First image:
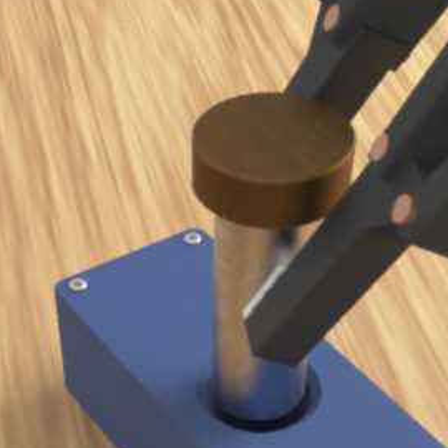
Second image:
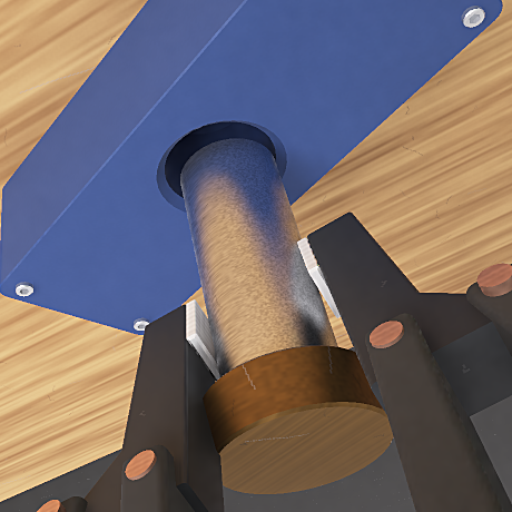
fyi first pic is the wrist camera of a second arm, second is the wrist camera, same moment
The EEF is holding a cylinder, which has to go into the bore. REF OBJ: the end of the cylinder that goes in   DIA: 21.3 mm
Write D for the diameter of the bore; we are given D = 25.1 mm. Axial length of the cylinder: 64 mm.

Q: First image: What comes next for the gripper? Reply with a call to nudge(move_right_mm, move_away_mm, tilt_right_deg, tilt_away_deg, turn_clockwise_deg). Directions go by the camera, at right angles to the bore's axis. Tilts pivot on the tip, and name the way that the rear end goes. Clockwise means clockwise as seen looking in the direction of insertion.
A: nudge(0.3, 1.1, 0, 0, 0)
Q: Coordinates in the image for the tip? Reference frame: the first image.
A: (257, 387)
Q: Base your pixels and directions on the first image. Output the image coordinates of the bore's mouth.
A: (258, 387)
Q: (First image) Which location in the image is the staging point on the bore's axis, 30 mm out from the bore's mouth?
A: (265, 282)
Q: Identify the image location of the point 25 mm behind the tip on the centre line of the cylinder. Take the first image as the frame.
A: (262, 300)
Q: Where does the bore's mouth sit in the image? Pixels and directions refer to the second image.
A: (222, 171)
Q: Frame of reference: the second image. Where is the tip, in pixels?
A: (228, 174)
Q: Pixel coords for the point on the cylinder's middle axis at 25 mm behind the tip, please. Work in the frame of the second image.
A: (252, 264)
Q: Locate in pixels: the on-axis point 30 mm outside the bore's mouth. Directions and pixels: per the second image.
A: (250, 279)
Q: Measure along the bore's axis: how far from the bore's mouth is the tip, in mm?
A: 1 mm
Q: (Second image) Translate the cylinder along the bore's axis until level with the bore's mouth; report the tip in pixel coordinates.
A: (227, 171)
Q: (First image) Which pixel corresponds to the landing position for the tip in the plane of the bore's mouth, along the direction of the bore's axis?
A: (256, 391)
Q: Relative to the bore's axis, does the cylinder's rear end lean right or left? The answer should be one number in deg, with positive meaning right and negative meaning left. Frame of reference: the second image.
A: 0
